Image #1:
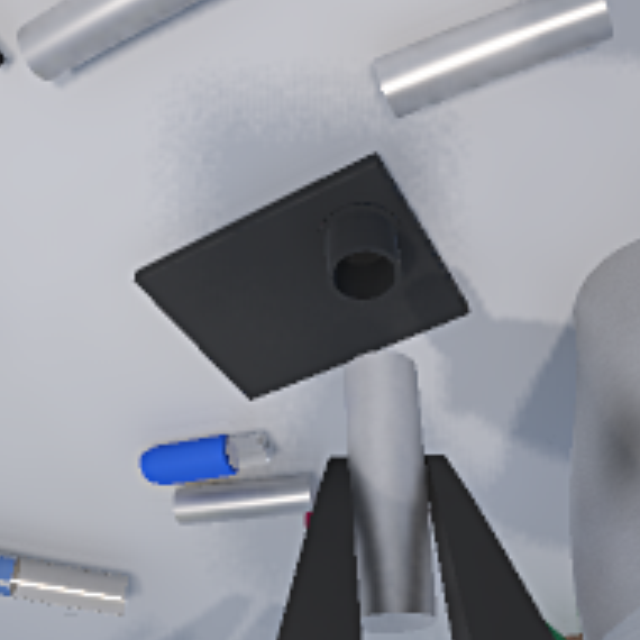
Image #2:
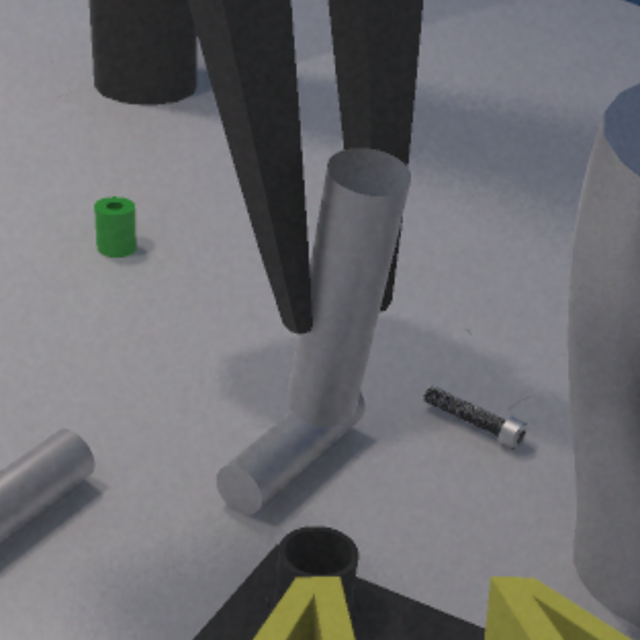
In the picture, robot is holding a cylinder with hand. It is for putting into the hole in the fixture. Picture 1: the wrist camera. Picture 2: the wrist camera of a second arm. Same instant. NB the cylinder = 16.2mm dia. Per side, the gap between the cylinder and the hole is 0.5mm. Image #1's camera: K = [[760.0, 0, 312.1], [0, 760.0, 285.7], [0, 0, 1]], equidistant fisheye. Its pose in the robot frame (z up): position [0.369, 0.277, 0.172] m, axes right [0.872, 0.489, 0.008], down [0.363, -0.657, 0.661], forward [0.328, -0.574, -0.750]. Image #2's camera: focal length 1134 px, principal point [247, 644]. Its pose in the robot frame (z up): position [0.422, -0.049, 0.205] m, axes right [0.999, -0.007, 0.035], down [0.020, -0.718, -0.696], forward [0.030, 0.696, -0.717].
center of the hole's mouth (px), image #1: [364, 276]
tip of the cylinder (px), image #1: [380, 371]
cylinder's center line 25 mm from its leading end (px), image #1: [386, 471]
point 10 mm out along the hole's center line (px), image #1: [366, 301]
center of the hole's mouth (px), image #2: [318, 552]
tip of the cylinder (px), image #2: [321, 402]
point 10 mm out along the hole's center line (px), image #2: [321, 521]
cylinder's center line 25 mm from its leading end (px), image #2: [340, 313]
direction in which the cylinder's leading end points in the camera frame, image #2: [-0.10, 0.59, 0.80]
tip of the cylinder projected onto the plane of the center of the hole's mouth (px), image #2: [308, 535]
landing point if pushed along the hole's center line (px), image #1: [369, 257]
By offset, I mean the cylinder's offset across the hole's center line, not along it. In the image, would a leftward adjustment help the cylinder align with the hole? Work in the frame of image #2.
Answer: No
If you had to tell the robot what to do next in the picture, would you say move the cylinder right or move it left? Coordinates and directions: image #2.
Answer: I'd say move it right.
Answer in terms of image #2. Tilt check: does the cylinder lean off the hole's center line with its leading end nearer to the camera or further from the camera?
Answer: further
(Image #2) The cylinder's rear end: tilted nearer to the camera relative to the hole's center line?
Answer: yes
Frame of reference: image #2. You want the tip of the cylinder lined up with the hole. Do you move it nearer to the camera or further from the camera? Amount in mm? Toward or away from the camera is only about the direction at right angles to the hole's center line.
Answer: nearer, 6 mm
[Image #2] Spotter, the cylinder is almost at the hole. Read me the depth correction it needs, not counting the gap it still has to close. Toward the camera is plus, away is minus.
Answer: +6 mm
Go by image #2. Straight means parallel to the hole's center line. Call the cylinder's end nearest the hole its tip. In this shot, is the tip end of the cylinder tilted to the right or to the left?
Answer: It's tilted to the left.
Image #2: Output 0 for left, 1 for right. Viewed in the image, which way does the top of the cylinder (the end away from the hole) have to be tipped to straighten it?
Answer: 0
